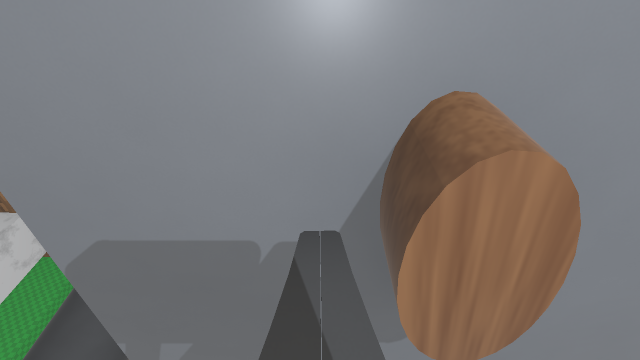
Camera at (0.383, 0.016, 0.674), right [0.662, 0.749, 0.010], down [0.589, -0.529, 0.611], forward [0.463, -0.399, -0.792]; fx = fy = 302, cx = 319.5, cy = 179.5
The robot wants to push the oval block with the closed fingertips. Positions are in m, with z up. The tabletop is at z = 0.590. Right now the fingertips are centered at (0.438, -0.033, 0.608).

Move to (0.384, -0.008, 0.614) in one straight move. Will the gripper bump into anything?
No.
